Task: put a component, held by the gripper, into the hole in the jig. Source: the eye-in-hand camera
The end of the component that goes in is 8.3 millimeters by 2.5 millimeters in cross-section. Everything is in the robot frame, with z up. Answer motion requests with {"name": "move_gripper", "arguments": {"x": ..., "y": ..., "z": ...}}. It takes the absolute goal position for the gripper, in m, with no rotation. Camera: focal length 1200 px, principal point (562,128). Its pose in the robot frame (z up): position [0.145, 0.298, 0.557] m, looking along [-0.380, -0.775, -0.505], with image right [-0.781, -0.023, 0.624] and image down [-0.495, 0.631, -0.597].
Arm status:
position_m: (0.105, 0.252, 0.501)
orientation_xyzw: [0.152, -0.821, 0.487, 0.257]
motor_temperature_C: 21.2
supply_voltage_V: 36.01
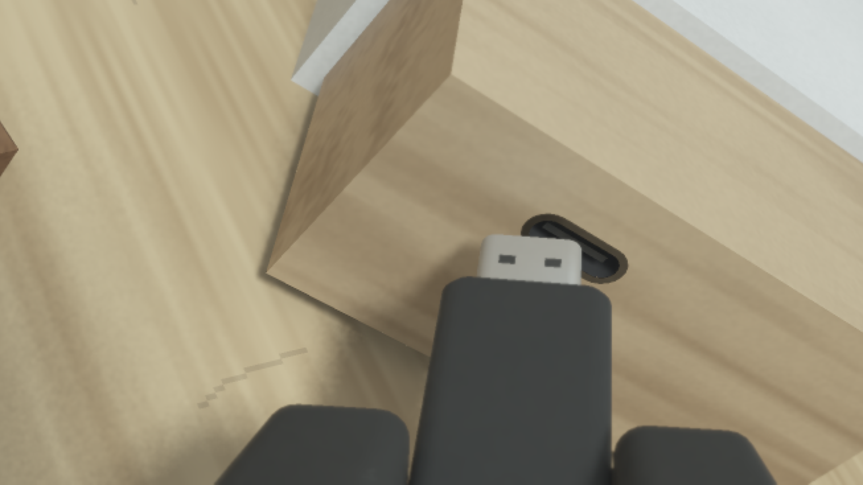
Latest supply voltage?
36.01 V
